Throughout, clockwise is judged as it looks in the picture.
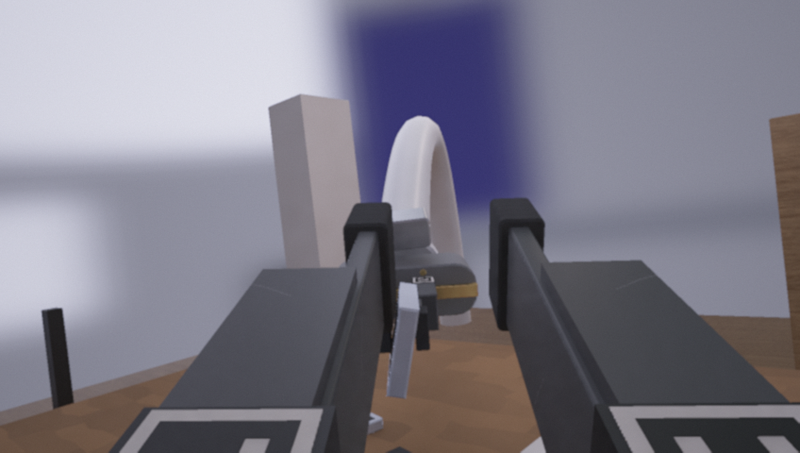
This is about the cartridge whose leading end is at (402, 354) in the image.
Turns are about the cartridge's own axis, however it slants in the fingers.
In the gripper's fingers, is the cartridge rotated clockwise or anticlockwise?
Clockwise
